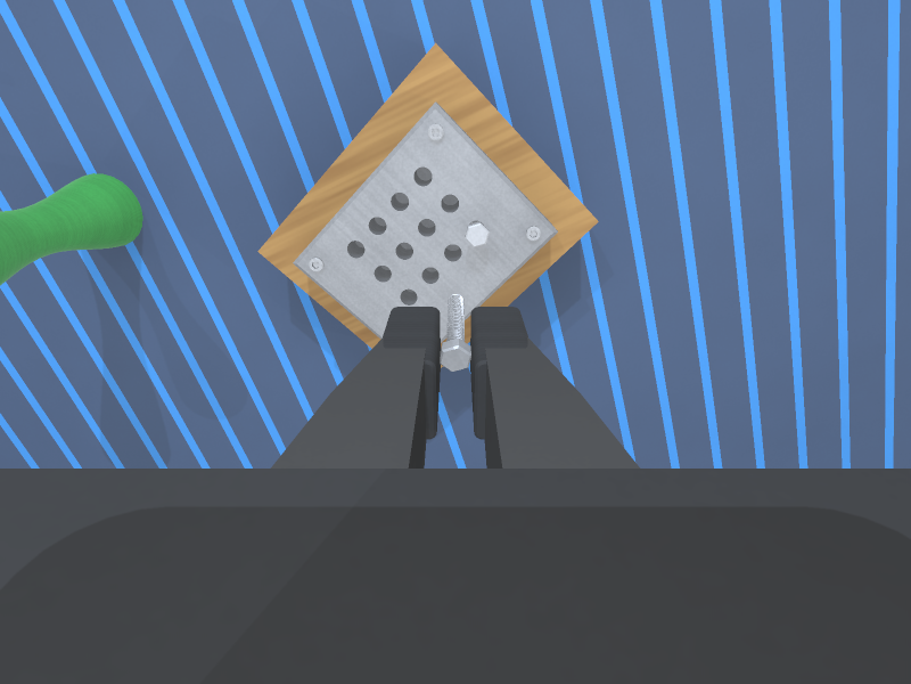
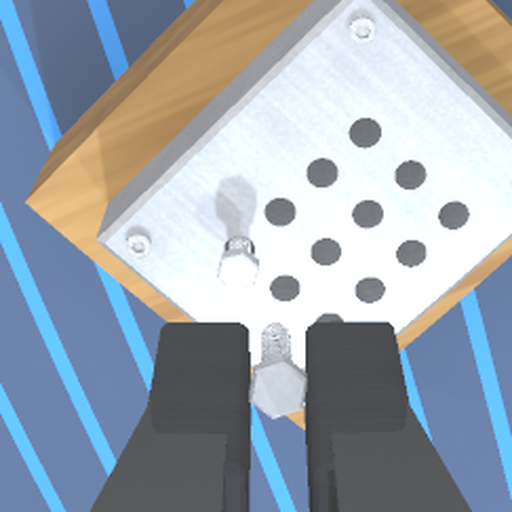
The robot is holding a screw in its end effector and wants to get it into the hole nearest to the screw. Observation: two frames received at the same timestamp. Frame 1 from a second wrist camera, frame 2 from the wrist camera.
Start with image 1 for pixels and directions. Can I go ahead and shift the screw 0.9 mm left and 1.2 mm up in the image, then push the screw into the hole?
Not yet. Swing the screw's rear end 15° up in the image, pivoting on its tip. Then make that move, and push it straight in.
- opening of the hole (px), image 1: (452, 252)
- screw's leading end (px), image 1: (456, 300)
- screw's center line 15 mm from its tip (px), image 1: (455, 339)
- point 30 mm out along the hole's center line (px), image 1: (452, 281)
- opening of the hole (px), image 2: (280, 212)
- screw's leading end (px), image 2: (275, 335)
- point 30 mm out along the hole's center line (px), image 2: (282, 300)
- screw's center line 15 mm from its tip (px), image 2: (277, 371)
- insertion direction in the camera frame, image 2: [-0.02, -0.26, 0.96]
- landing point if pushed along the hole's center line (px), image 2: (274, 205)
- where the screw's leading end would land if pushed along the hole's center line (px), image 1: (456, 256)

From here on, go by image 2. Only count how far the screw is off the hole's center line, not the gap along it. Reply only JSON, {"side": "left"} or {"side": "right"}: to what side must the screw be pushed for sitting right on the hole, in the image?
{"side": "right"}

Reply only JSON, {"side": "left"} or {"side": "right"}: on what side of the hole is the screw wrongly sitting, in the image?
{"side": "left"}
